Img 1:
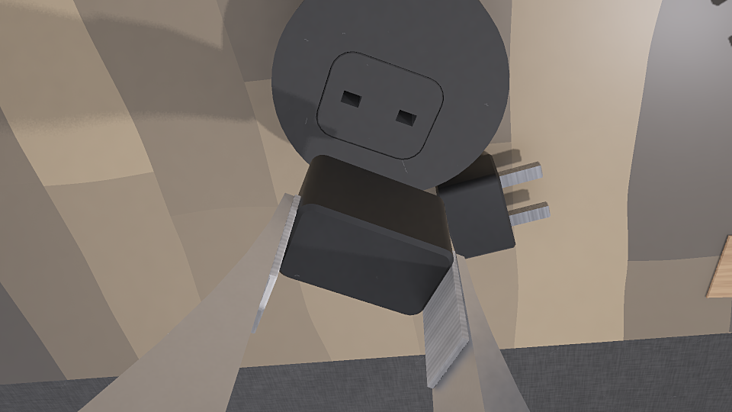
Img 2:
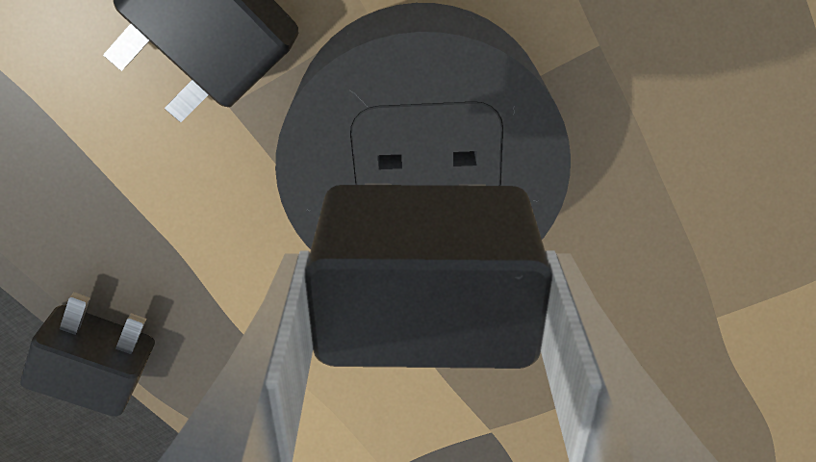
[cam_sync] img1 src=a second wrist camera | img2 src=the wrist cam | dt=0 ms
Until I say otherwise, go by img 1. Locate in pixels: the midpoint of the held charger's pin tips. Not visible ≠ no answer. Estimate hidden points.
(369, 176)
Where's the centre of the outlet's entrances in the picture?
(378, 108)
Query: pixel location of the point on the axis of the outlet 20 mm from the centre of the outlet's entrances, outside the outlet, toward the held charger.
(377, 130)
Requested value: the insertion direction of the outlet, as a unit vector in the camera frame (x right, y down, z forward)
[0.05, -0.54, 0.84]
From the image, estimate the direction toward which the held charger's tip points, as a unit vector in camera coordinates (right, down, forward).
[0.04, -0.54, 0.84]
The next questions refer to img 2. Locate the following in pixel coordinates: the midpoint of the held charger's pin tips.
(425, 190)
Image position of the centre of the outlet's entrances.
(427, 160)
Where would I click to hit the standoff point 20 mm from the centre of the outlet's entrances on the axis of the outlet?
(429, 194)
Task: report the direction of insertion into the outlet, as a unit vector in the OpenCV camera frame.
[0.00, -0.54, 0.84]
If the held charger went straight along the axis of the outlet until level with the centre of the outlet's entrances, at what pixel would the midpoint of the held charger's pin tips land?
(422, 130)
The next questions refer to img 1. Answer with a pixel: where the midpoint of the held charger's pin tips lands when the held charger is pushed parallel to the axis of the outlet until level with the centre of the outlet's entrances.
(373, 131)
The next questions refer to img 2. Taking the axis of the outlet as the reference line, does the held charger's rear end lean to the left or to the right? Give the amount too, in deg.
1° left
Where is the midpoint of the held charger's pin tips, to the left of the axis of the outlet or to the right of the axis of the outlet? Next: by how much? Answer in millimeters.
1 mm left
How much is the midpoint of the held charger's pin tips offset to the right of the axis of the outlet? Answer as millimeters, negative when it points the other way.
-1
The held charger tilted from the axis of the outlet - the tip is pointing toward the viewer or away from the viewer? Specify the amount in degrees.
0°
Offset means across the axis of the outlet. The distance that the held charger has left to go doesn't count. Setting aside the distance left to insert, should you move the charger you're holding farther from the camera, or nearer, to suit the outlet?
Farther
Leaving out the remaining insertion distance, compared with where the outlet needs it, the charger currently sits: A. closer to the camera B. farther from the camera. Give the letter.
A
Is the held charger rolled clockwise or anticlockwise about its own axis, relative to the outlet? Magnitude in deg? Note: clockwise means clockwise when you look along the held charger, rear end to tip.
3° clockwise
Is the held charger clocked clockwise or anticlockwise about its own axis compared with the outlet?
Clockwise
